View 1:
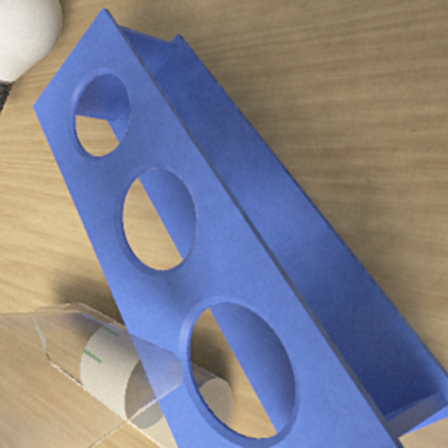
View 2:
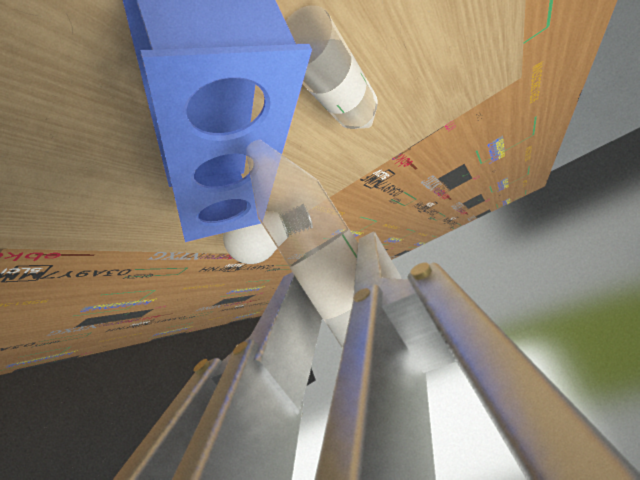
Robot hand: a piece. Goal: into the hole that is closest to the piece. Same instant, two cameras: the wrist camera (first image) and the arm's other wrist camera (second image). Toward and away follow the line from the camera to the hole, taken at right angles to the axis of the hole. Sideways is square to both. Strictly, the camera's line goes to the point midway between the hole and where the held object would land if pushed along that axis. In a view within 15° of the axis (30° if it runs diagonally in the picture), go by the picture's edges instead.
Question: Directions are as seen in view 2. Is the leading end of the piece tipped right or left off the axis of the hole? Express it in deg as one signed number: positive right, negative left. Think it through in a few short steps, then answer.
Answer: Leading end at (253, 144)
50 mm back along its center line: (323, 254)
If it were straight, that would be at (299, 263)
The difference has a component of 28.5 px right
At about 2.73 px/mm, that's 28.5 / 2.73 = 10.4 mm
Its tail end leans asin(10.4 / 50) = 12° that way, so its leading end points left
So: -12

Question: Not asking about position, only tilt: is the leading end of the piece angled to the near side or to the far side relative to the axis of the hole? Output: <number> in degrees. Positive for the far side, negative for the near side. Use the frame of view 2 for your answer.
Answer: -16

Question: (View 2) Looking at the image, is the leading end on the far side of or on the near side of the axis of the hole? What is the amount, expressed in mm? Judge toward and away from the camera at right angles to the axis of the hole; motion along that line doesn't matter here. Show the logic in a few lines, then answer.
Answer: View 2: leading end at (253, 144), hole at (228, 112)
View 1: leading end at (175, 369), hole at (232, 368)
Let g be the gap along the axis, d the offset away from view 2's camera, and s the offset to the right in view 2
s ≈ 4.4 mm
In view 2 it looks 13.4 mm out along the axis: 0.77 g + 0.63 d - 0.01 s = 13.4
In view 1 it looks -3.2 mm across the axis (down is positive): -0.89 d + 0.46 s = -3.2
Solving: g = 12.7 mm, d = 5.9 mm
So: 5.9 mm to the far side
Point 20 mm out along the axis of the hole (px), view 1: (179, 383)
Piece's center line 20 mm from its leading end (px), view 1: (97, 375)
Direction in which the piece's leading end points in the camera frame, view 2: [-0.54, -0.84, -0.04]
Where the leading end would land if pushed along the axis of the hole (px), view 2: (243, 118)
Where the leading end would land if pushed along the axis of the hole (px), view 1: (207, 360)

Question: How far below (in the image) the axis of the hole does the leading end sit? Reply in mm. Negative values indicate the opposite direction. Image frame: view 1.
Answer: -3.1

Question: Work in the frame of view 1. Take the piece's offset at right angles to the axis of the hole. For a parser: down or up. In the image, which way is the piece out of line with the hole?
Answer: up

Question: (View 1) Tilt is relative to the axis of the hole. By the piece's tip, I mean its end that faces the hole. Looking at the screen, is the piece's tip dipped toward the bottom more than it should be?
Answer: Yes

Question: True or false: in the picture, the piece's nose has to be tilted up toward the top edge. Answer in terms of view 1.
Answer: True
